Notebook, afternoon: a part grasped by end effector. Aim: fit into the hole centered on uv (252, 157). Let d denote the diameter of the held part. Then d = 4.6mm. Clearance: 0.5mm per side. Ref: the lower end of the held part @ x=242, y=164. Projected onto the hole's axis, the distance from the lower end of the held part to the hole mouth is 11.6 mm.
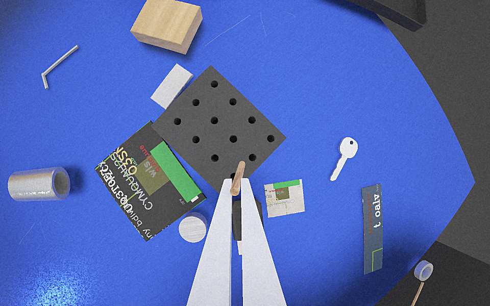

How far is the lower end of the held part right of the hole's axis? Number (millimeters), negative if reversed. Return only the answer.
-8.5
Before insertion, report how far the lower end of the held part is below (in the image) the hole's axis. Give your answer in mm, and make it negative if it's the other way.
4.1
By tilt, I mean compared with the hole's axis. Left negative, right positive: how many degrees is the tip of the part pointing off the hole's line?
6°
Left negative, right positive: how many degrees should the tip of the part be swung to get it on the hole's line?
-6°
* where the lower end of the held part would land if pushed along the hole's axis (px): x=241, y=163
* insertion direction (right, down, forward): [-0.06, -0.02, 1.00]
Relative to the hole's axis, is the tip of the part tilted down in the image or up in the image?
up
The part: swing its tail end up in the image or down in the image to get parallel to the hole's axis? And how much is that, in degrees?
up, 10 deg
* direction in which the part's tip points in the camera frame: [0.05, -0.19, 0.98]
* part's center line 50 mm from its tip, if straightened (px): x=246, y=170
